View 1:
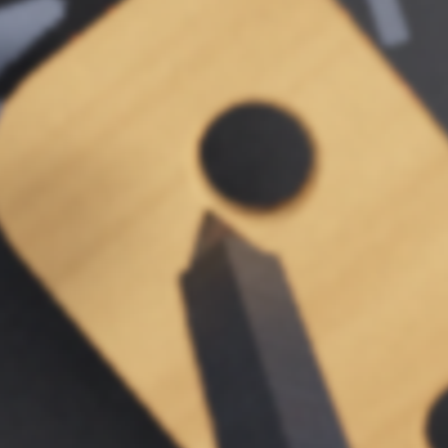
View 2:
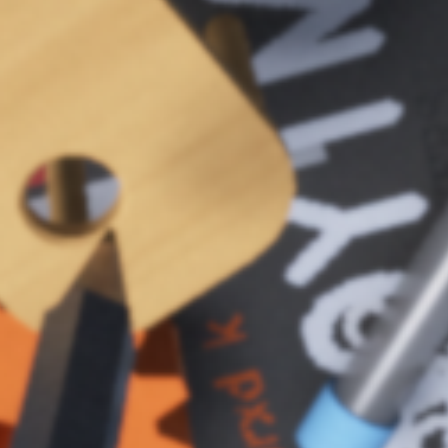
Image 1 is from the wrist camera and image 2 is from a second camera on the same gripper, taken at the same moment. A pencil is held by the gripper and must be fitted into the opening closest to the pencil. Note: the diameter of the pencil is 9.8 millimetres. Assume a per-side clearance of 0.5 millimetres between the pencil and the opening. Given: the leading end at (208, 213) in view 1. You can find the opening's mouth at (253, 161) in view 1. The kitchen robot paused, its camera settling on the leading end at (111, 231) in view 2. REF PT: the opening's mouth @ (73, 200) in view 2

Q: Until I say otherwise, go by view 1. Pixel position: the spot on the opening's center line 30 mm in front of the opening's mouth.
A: (233, 250)

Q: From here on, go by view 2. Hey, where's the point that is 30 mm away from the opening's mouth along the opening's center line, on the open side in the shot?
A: (88, 357)

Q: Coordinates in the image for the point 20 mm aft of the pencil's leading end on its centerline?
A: (91, 327)

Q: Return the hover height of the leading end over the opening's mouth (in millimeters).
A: 10

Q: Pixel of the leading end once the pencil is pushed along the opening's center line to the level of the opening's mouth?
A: (105, 183)

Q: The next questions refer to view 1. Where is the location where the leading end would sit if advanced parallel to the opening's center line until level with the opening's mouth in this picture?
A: (216, 185)

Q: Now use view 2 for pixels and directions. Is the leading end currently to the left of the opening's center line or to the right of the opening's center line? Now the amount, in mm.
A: 4 mm right

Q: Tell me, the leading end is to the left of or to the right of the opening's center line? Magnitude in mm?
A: 4 mm right

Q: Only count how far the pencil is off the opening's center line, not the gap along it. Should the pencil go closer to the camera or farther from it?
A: Farther

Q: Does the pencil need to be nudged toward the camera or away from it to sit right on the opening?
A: Away from it

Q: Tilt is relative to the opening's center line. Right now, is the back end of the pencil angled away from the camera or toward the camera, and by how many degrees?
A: Toward the camera, 4.6 degrees

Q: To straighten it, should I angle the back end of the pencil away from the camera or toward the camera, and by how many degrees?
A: Away from the camera, 4.6 degrees

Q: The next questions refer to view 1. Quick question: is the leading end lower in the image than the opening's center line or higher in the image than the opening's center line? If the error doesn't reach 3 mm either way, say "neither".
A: neither
